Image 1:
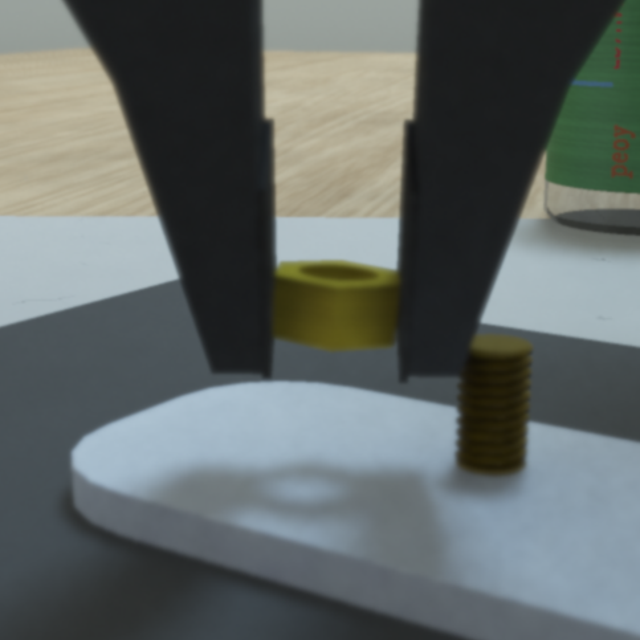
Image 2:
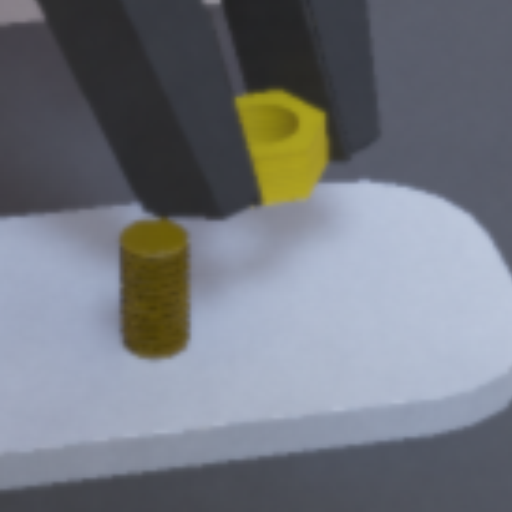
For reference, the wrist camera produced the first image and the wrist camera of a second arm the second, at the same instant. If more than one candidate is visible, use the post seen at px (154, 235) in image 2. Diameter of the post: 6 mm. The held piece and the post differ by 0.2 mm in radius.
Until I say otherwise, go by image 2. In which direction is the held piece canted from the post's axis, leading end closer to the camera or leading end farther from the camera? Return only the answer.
Farther
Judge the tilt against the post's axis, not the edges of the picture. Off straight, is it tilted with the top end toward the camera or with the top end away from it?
Top toward
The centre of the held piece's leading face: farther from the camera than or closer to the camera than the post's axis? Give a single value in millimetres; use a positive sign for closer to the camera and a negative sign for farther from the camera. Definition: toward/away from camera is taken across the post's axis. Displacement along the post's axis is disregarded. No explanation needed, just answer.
-8.9
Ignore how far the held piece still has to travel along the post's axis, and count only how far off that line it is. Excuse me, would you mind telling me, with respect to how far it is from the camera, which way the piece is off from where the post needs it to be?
Too far from the camera
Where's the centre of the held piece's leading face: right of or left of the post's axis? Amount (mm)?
Right, 9.3 mm
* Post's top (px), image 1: (495, 342)
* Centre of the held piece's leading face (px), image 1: (333, 335)
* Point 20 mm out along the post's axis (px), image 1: (507, 87)
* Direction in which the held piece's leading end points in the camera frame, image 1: [-0.07, 0.97, 0.24]
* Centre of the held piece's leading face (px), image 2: (264, 174)
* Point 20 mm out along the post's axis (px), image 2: (151, 18)
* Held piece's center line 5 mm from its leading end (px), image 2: (262, 124)
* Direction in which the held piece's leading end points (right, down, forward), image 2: [0.05, 0.93, 0.36]
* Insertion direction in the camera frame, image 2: [0.01, 0.95, 0.32]
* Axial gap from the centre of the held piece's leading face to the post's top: 0.4 mm
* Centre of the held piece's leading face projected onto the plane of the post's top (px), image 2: (264, 179)
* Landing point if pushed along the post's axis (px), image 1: (333, 340)
